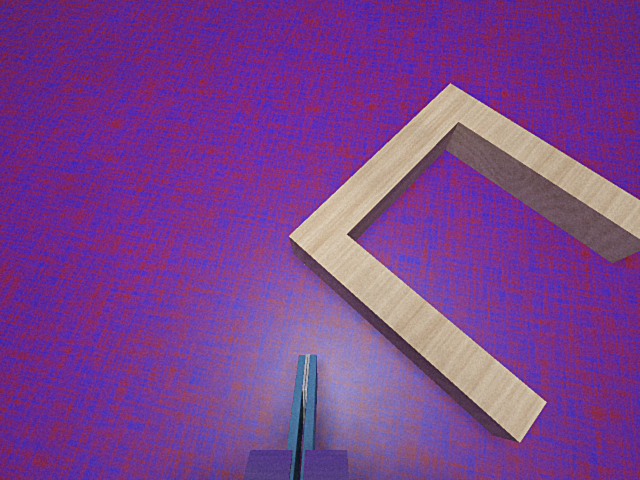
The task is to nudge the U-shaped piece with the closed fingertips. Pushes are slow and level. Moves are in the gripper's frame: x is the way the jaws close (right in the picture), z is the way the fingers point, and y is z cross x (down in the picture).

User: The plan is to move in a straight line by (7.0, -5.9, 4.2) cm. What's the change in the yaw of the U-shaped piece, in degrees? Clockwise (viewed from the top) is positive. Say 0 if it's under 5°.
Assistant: 0
